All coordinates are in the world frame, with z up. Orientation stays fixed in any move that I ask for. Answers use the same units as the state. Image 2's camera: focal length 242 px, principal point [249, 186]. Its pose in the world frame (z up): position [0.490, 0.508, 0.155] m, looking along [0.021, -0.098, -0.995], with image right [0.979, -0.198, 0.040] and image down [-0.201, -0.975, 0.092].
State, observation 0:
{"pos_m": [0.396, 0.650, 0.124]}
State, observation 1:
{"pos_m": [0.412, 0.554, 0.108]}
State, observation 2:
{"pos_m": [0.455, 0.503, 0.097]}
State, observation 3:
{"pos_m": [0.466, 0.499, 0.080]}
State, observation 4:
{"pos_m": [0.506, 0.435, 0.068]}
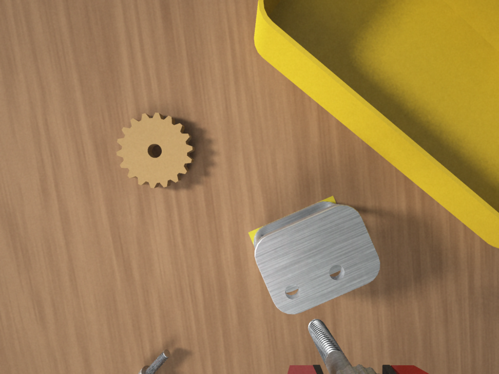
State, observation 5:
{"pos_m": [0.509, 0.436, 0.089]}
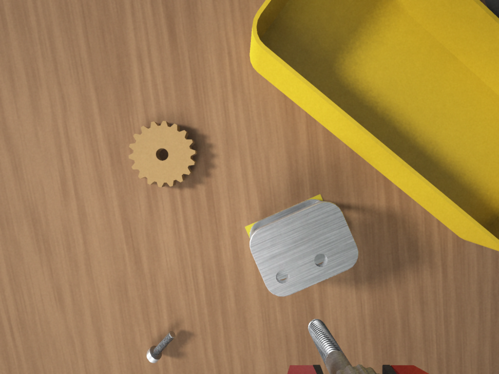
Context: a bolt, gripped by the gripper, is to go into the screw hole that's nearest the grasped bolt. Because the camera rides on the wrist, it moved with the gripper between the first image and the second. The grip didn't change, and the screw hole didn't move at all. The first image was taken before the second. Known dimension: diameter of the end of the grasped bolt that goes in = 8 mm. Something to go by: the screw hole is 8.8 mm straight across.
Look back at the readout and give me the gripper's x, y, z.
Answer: [0.509, 0.436, 0.089]
